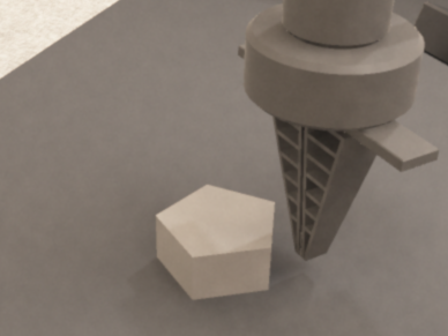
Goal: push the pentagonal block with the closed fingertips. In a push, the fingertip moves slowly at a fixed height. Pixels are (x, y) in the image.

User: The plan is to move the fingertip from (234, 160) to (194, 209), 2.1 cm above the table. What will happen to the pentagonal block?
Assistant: It slides, and turns counterclockwise by about 25° (seen from above).
